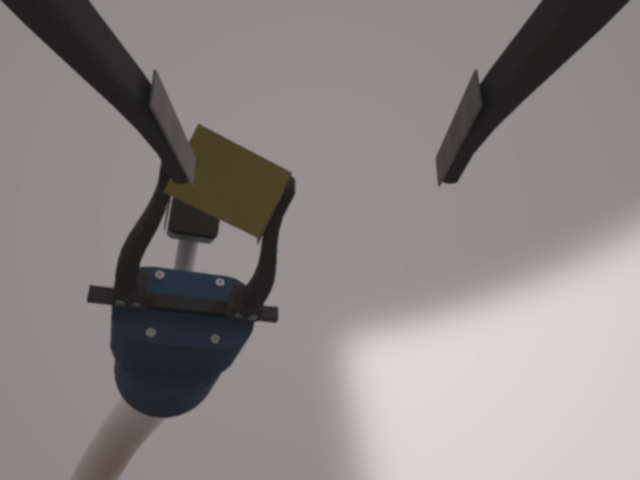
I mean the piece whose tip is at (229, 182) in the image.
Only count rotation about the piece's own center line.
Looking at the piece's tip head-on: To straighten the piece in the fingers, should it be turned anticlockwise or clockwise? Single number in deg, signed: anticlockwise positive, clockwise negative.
17

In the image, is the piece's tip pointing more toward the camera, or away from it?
toward
